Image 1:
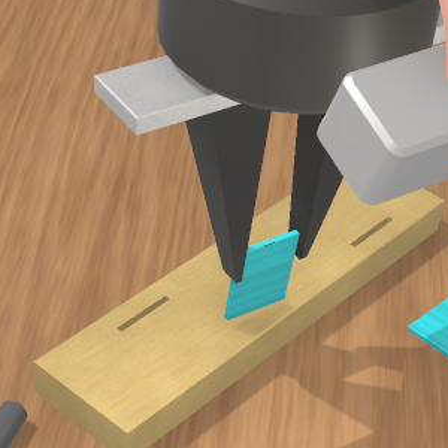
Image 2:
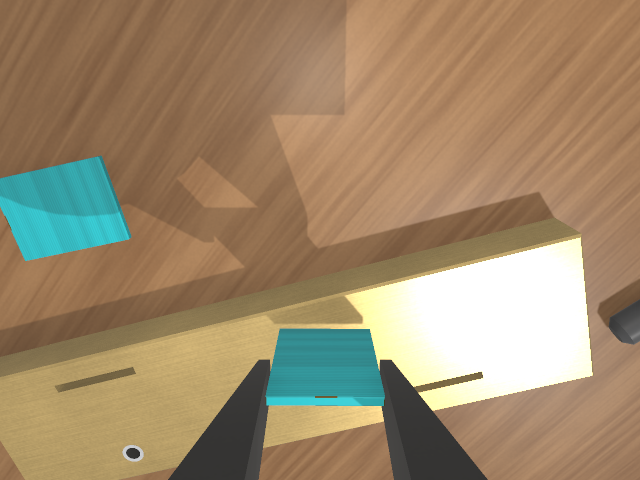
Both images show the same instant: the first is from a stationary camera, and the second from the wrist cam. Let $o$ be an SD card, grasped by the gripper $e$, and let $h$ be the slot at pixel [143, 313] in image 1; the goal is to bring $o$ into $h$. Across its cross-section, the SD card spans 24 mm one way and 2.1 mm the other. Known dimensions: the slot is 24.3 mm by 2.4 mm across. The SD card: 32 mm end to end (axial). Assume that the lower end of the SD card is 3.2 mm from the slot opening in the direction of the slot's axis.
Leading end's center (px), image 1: (254, 308)
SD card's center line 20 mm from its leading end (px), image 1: (262, 267)
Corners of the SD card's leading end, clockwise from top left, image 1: (224, 317), (281, 295), (284, 299), (227, 321)
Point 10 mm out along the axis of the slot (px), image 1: (144, 291)
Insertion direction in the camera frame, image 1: [-0.05, 0.72, 0.69]
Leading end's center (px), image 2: (324, 332)
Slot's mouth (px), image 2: (440, 384)
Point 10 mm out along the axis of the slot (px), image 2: (449, 407)
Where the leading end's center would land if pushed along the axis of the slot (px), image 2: (324, 326)
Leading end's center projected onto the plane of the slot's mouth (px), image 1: (253, 315)
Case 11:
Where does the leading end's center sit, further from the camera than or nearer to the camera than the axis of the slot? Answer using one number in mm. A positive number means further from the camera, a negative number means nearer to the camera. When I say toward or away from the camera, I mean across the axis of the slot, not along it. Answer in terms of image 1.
+3.7
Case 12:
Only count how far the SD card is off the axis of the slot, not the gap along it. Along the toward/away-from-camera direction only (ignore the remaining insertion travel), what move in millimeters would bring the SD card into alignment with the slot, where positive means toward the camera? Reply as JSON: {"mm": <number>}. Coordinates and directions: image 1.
{"mm": 3.7}
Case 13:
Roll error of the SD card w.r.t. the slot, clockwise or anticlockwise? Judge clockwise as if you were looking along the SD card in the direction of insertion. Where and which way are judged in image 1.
Clockwise
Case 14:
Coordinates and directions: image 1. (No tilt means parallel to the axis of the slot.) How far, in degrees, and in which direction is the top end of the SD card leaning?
3.1° to the right
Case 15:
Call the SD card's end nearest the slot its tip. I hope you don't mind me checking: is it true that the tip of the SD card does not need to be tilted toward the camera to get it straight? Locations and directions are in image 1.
No
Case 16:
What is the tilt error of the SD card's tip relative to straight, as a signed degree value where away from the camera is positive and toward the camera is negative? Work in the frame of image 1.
+3.6°
